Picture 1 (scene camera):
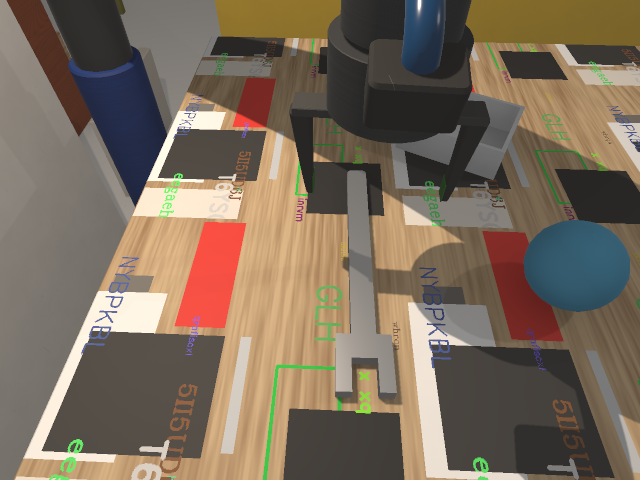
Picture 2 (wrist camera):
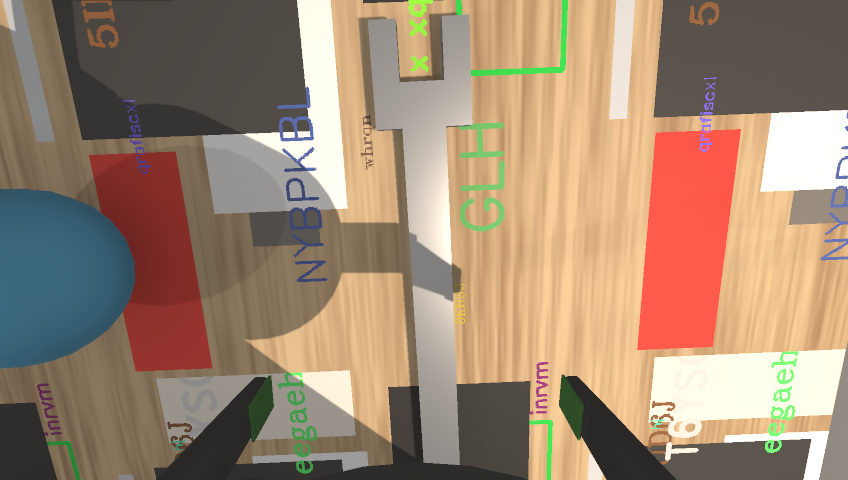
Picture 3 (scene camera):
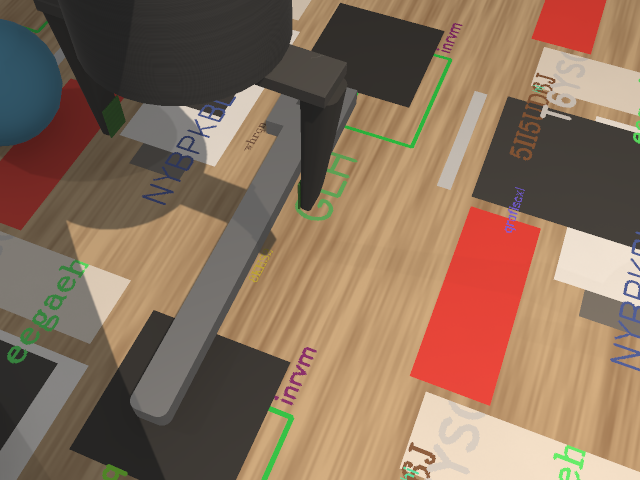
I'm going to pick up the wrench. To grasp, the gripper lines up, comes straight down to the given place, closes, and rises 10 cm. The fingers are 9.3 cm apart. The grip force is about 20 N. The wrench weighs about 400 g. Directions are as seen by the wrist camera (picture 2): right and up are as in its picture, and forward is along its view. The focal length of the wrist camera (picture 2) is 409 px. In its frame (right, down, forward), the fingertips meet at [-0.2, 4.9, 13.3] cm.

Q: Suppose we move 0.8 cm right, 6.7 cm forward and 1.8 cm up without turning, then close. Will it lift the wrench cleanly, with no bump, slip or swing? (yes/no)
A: yes

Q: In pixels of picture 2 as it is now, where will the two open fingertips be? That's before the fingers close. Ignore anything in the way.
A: [339, 302] and [529, 302]

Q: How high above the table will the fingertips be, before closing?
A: 0.2 cm

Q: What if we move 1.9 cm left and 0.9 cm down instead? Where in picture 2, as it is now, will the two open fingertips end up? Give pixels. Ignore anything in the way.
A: [214, 420] and [502, 418]
